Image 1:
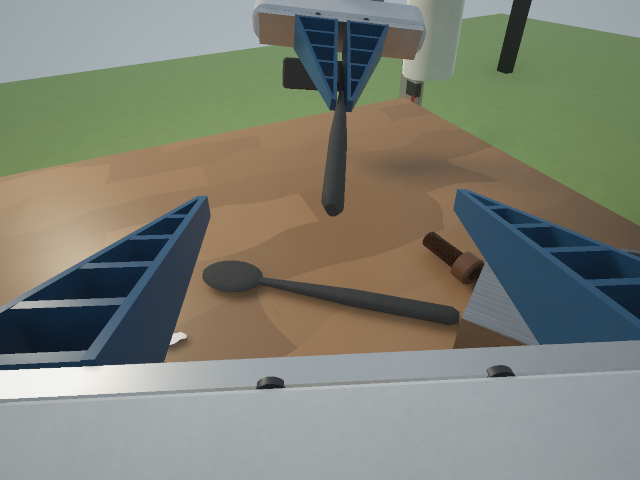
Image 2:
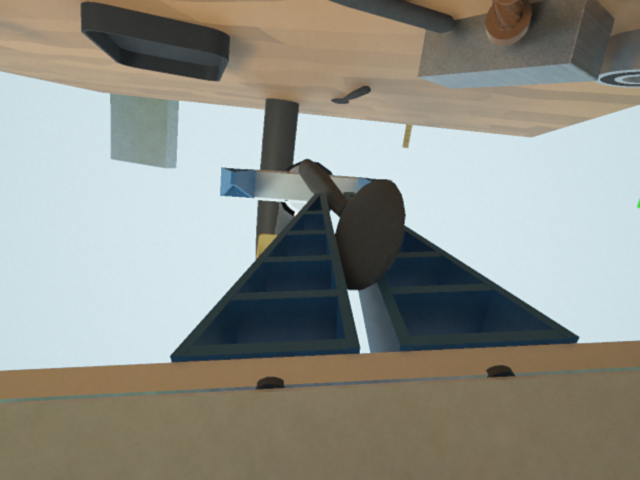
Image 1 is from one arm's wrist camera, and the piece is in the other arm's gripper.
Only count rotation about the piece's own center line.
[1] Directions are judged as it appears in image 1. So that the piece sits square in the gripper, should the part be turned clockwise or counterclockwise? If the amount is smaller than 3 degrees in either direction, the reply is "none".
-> clockwise
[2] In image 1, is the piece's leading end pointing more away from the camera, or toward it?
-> toward
